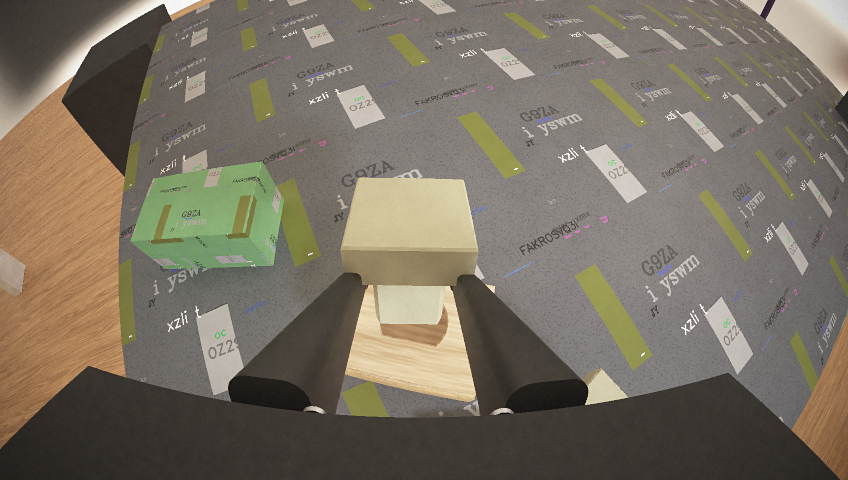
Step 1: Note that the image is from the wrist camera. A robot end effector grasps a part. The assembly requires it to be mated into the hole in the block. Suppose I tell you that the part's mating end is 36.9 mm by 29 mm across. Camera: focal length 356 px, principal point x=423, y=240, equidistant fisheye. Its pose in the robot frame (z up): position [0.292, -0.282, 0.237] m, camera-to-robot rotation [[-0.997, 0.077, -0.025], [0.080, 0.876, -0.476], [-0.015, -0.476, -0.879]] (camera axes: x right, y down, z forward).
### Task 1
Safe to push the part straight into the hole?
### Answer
No. Swing the part's top 6.4 degrees to the left and 20.2 degrees nearer to the camera, pivoting on its leading end. Twist it 13.1 degrees clockwise, as seen from its top. Move the part 1 mm to the right and 3 mm nearer to the camera. Then push it straight in.

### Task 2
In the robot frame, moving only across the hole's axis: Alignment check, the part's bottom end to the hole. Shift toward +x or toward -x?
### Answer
-x

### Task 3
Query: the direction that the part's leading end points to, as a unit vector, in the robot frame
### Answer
[0.08, 0.35, -0.93]

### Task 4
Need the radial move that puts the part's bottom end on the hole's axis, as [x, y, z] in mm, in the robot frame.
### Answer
[-1.5, 2.7, 0.0]

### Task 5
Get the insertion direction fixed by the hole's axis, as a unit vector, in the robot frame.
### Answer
[0.00, 0.00, -1.00]

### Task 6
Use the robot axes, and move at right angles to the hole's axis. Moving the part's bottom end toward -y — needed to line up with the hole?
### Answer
no

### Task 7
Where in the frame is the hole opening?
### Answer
x=413, y=320

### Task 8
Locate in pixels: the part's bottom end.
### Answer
x=408, y=308

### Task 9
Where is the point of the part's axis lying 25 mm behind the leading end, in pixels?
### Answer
x=409, y=277

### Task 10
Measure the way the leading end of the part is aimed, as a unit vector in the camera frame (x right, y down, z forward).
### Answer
[-0.04, 0.76, 0.65]

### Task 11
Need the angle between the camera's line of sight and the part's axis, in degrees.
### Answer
38.3

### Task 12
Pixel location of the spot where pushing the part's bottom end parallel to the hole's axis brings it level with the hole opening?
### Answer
x=410, y=316

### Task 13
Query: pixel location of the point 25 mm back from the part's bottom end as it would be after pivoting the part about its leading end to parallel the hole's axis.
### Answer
x=406, y=293
